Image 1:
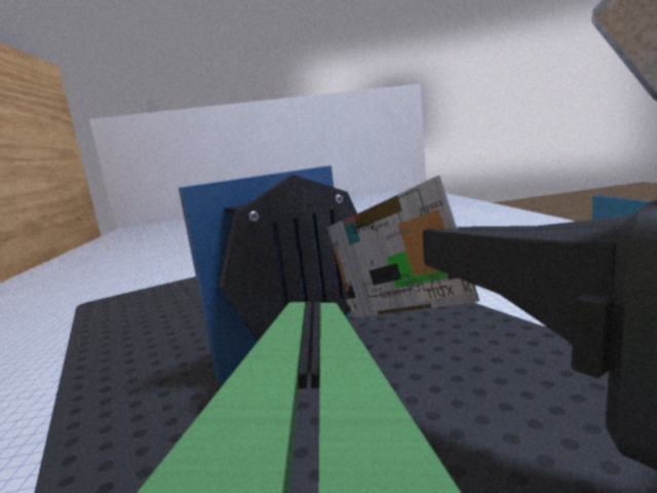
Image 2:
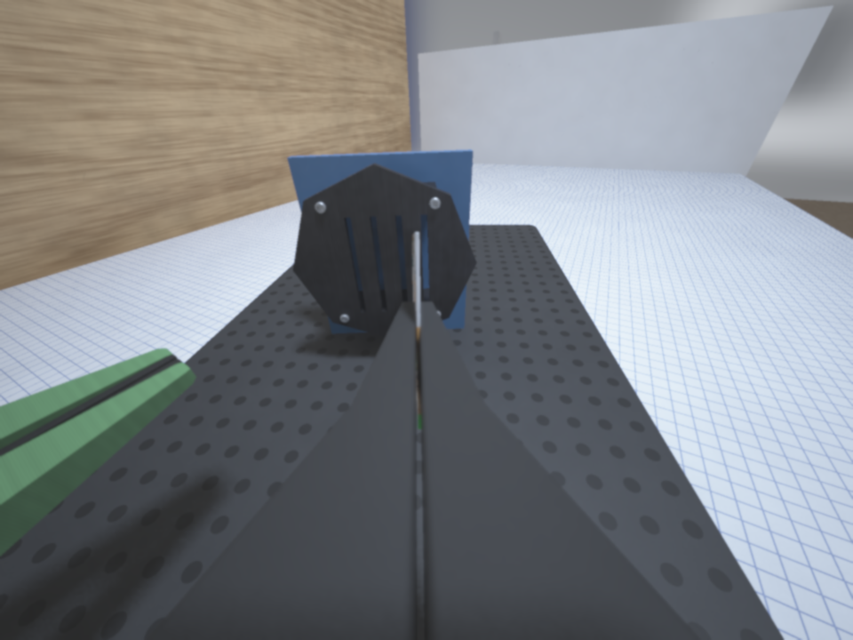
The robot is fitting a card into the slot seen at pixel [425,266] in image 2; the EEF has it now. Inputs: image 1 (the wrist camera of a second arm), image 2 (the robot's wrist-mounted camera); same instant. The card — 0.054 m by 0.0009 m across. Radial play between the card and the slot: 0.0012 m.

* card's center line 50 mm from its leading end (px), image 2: (415, 308)
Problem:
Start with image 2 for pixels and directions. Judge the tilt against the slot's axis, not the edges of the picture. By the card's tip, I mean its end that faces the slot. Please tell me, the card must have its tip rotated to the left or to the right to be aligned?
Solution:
To the right.
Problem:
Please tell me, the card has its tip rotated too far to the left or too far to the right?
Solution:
Too far to the left.
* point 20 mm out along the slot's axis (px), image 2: (426, 283)
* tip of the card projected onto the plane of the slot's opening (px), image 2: (413, 278)
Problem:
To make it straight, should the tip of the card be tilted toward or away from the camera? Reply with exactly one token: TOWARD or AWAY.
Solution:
TOWARD
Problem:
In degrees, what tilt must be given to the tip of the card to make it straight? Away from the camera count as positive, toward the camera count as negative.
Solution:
-19°
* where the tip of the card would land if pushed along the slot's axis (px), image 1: (329, 268)
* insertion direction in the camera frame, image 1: [-0.58, -0.12, 0.80]
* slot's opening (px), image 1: (336, 255)
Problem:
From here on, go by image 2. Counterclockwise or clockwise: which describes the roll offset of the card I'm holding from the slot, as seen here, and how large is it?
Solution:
Clockwise, 2°.
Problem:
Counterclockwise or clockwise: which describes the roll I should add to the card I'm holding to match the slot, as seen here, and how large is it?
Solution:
Counterclockwise, 2°.
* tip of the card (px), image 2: (413, 287)
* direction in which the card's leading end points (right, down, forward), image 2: [-0.05, -0.26, 0.96]
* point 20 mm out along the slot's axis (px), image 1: (357, 260)
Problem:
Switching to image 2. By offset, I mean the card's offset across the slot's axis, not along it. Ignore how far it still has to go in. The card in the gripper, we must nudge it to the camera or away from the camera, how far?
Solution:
To the camera, 7 mm.
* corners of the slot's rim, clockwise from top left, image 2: (420, 214), (427, 214), (429, 309), (424, 309)
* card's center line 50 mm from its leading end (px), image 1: (399, 254)
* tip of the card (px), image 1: (340, 272)
